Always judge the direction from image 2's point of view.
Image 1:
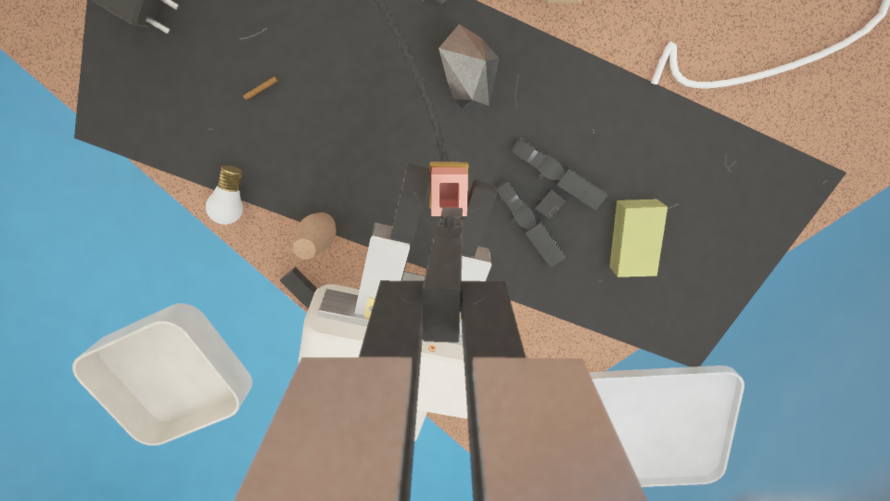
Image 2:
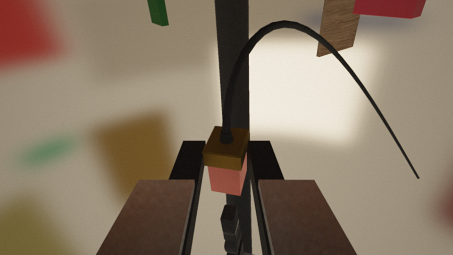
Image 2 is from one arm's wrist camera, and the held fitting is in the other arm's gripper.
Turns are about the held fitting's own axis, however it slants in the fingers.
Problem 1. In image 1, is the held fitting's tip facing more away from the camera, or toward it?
Away

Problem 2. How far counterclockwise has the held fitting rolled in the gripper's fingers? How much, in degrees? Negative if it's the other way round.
-0.1
